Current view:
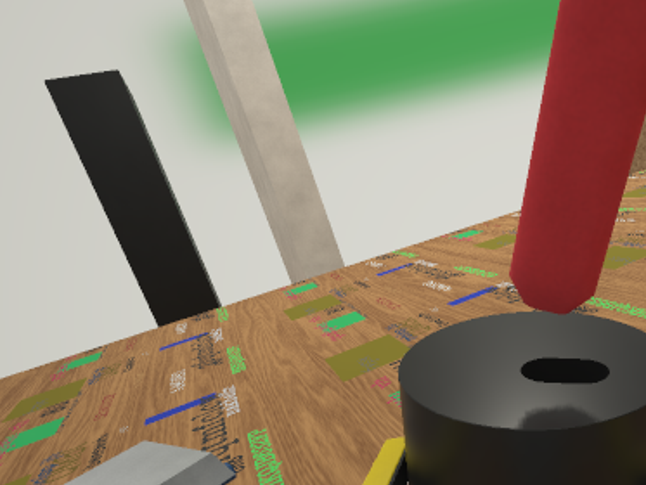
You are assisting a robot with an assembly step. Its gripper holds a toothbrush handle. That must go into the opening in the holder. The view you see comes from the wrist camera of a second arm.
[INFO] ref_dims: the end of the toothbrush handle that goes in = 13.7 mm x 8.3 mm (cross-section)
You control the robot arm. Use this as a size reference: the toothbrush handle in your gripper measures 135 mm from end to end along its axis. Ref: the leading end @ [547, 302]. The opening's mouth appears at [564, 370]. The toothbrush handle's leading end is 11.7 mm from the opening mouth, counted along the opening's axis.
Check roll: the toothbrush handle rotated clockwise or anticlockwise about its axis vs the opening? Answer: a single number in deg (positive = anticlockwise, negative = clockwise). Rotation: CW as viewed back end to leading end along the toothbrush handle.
0.0
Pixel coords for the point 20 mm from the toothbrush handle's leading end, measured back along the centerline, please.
[574, 186]
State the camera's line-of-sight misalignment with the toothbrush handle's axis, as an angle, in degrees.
57.6 degrees
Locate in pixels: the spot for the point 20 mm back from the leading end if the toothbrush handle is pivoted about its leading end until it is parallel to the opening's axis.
[546, 175]
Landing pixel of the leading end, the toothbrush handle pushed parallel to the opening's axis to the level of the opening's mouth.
[547, 369]
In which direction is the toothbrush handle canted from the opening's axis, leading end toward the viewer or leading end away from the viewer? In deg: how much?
away, 13.7 degrees
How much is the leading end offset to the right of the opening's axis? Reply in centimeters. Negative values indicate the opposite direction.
-0.3
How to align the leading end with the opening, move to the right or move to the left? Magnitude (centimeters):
right, 0.3 cm
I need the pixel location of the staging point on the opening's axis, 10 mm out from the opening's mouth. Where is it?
[565, 313]
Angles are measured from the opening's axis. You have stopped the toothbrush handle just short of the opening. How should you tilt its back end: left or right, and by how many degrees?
Left, 11.6°
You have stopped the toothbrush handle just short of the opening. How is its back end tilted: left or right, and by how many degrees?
Right, 11.6°
